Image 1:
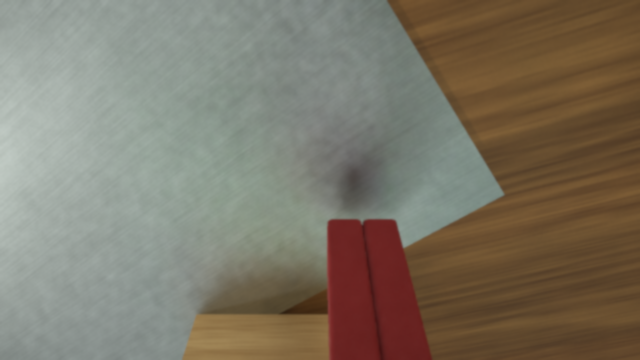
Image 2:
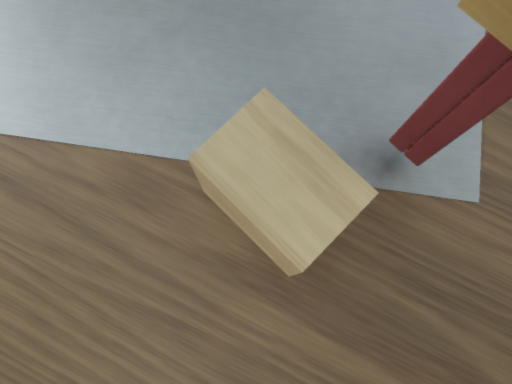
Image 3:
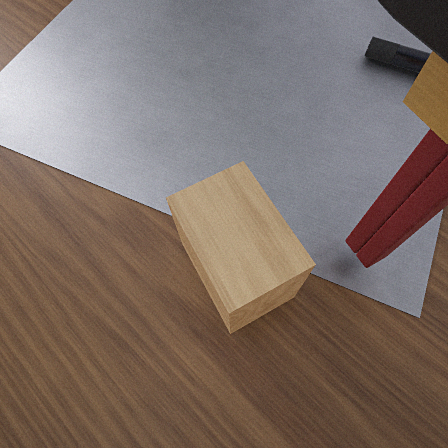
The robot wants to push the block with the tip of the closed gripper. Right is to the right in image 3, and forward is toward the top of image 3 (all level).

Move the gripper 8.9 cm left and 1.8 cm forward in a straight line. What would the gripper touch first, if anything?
The block
